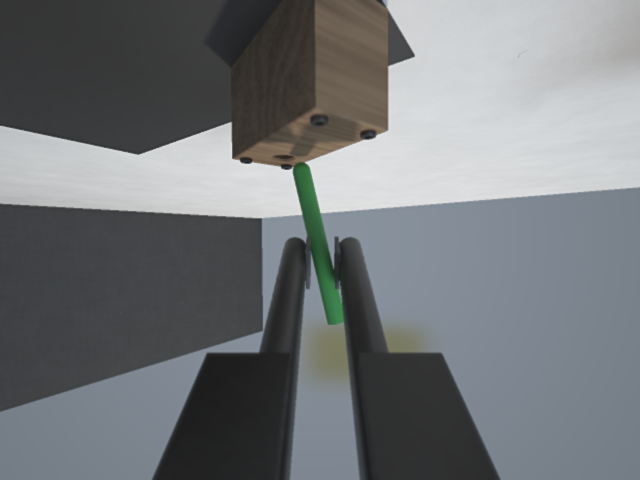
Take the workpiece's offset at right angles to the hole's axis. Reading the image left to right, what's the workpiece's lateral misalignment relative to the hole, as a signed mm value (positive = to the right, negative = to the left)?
+8 mm

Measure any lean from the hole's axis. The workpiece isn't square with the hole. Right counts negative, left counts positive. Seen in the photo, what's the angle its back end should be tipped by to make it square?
13°

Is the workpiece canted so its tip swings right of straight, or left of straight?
Left

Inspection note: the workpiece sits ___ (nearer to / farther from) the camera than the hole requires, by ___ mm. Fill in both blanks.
Nearer to, 5 mm
